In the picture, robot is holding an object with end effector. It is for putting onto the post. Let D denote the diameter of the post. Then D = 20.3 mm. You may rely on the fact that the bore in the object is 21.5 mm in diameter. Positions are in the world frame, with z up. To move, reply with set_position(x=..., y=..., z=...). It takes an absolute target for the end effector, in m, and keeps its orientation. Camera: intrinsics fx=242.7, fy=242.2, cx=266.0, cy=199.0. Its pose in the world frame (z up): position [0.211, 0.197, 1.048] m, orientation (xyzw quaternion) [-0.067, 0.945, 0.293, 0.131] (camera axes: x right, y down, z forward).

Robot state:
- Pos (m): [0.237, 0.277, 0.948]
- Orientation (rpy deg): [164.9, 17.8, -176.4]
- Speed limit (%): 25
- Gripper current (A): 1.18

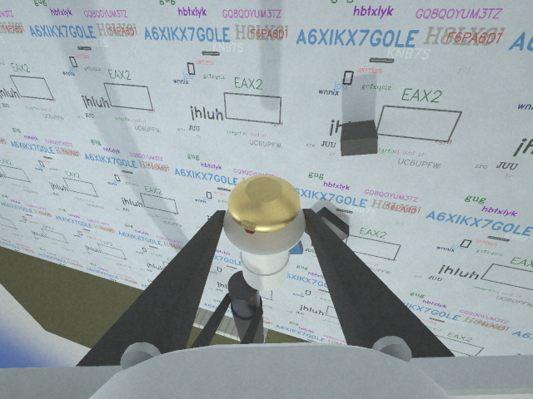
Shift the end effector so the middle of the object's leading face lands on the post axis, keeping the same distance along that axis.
set_position(x=0.249, y=0.279, z=0.959)
